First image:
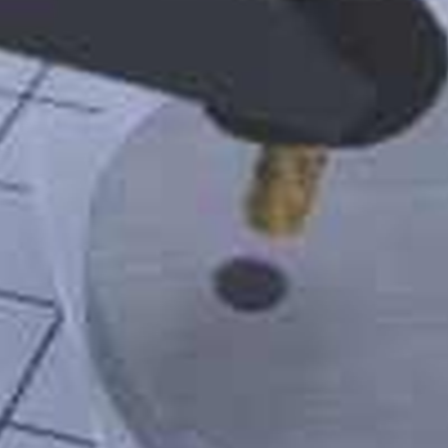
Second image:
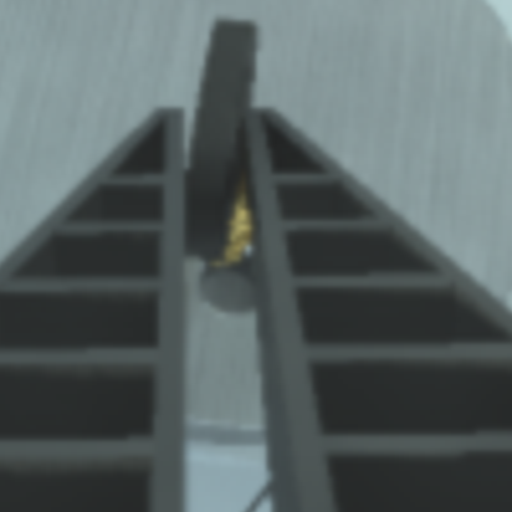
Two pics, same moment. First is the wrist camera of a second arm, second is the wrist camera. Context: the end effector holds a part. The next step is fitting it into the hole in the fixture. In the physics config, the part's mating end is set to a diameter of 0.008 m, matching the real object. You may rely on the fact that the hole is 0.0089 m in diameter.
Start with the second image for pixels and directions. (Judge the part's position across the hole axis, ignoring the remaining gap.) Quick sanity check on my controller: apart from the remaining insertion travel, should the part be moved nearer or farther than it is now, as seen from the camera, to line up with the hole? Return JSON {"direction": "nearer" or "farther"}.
{"direction": "nearer"}
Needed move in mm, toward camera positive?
2 mm
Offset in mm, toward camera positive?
-2 mm
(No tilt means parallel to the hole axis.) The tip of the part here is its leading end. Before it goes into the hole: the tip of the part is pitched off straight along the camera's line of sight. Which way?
Toward the lens
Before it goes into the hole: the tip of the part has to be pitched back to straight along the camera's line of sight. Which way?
Away from the lens
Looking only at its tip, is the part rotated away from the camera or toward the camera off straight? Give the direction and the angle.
Toward the camera, 9°
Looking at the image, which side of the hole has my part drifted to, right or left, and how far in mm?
Left, 3 mm
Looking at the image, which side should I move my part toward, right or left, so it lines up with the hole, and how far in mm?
Right, 3 mm
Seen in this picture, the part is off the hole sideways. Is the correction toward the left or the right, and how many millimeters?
Toward the right, 3 mm
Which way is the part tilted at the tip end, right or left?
Right
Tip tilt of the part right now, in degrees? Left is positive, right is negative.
-6°
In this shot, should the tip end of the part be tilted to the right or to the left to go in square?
It should be tilted to the left.
